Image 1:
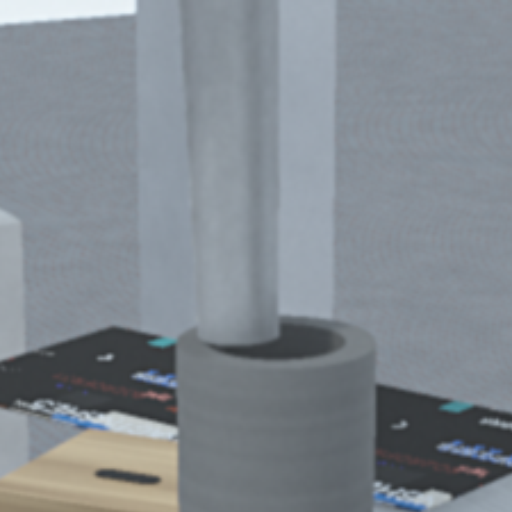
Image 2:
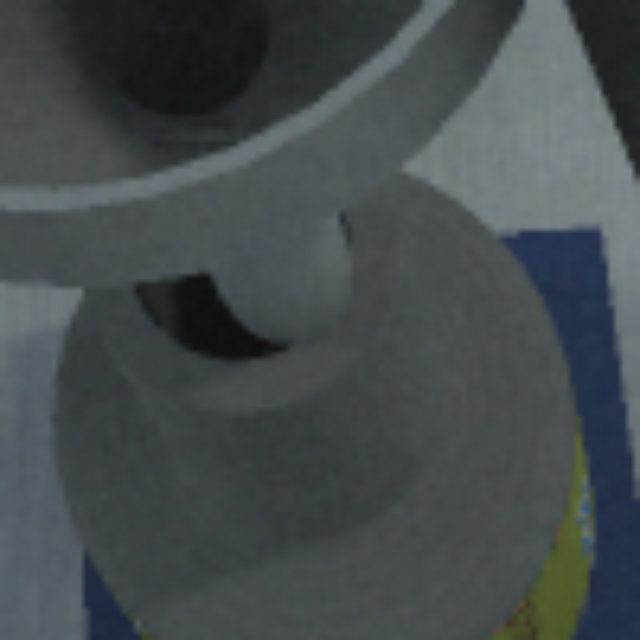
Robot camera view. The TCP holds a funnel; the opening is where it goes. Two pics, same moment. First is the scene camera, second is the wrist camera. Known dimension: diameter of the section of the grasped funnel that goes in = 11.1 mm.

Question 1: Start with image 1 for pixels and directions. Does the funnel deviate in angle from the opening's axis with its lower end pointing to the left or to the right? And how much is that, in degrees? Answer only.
1 deg right

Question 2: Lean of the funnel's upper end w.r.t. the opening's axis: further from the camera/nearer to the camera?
further

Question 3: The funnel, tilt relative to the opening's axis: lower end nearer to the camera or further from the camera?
nearer
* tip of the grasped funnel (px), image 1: (238, 335)
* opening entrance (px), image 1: (276, 341)
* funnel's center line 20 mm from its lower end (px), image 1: (233, 154)
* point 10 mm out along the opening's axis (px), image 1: (276, 252)
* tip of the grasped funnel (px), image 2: (287, 275)
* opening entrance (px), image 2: (237, 246)
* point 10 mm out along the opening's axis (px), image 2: (213, 192)
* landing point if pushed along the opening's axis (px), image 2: (288, 278)
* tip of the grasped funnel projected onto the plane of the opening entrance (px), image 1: (238, 340)

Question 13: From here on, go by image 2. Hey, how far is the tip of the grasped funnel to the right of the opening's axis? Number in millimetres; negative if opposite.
2.4

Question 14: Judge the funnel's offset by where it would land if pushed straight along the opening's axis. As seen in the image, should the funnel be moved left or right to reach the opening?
Left
